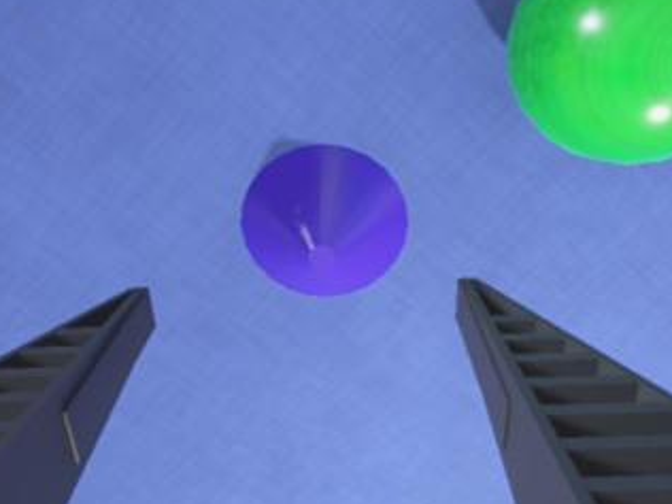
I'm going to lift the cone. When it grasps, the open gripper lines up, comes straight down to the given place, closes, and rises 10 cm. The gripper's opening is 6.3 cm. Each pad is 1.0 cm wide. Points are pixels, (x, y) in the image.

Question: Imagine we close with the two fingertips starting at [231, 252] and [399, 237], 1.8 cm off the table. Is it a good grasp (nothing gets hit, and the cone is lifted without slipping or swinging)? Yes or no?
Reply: No
